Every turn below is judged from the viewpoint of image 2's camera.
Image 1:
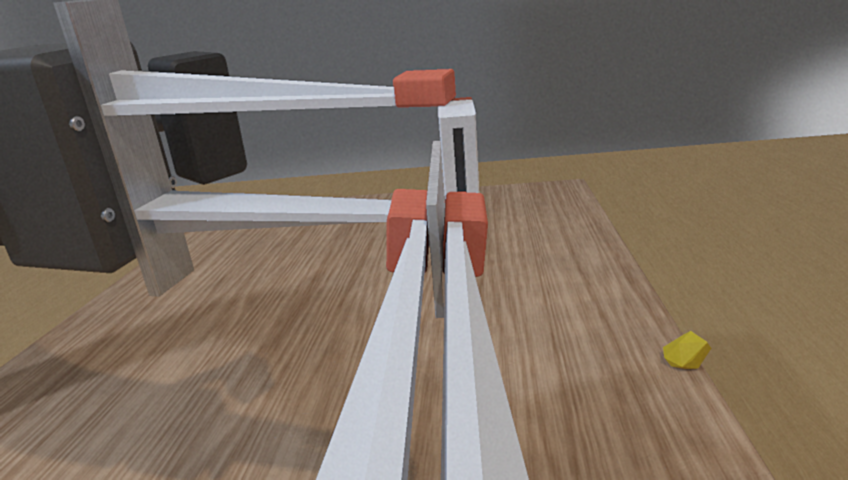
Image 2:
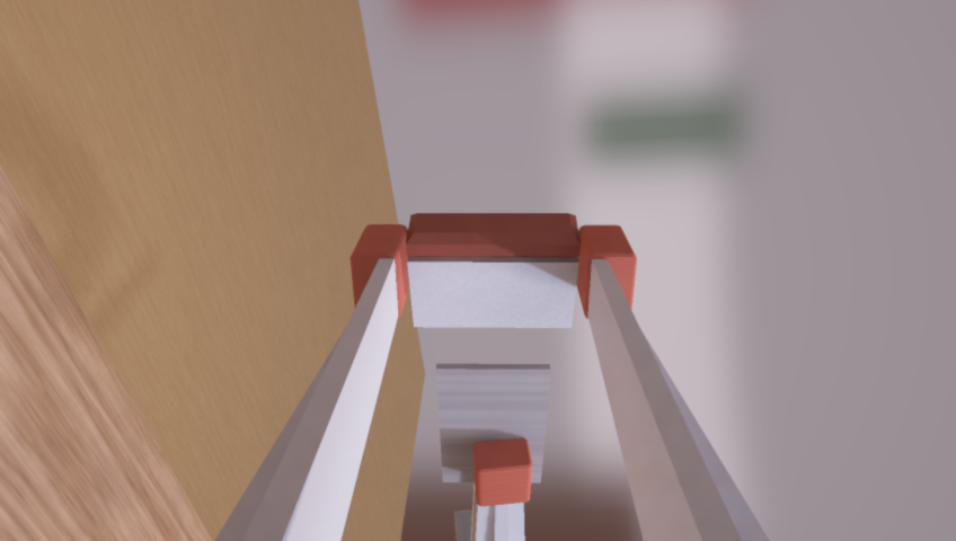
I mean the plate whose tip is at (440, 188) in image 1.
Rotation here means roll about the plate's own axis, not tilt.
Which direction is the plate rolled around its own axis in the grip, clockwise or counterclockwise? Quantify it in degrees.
Clockwise, 6°
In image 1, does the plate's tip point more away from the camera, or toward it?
Away
